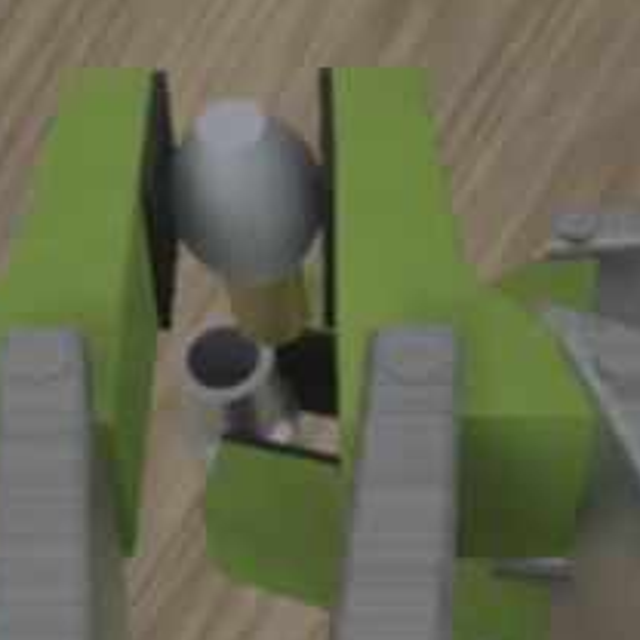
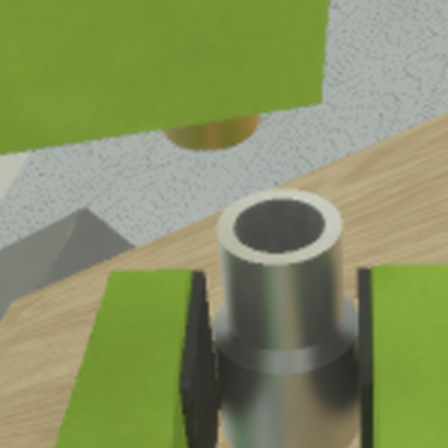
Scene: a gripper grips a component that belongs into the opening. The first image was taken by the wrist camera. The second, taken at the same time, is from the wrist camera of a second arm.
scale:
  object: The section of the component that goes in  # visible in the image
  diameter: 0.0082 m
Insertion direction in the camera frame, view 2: [0.06, 0.78, 0.62]
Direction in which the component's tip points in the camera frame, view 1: [0.14, 0.71, 0.69]
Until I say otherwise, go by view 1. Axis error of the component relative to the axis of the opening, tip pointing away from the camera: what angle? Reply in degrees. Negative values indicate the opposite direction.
0
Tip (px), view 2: (210, 125)
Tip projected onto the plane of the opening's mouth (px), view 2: (227, 291)
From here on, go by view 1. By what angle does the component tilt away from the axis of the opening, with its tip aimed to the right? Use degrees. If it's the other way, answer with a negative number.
0
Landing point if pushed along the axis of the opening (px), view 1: (292, 403)
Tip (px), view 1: (272, 315)
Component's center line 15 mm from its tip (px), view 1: (253, 226)
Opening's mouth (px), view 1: (223, 357)
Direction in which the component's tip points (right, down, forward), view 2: [0.06, 0.78, 0.62]
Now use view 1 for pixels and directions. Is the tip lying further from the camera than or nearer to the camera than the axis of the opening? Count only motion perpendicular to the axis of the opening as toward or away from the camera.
Nearer
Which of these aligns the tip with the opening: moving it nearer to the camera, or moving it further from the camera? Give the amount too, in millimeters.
8.6 mm further
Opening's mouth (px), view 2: (279, 225)
